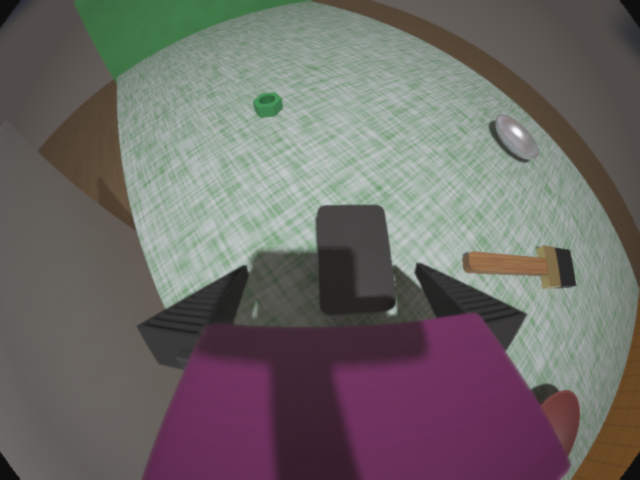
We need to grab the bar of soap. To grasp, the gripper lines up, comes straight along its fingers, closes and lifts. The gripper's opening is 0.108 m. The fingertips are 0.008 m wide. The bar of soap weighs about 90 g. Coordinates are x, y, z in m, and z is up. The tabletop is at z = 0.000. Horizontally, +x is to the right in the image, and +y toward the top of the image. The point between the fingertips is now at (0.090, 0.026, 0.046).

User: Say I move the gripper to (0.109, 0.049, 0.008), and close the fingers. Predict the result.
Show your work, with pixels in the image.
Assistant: Open fingertips: (286, 254) and (415, 252)
Their height above the table: 0.008 m
Way in: clear.
The fingers overlap it by 0.028 m from their tips.
Width at the pads: 0.054 m
Once gripped, the pads press on it head-on.
Weight: about 90 g
Center of mass: (353, 259)
The pads can hold that.
Answer: It's held firmly, and lifts cleanly.
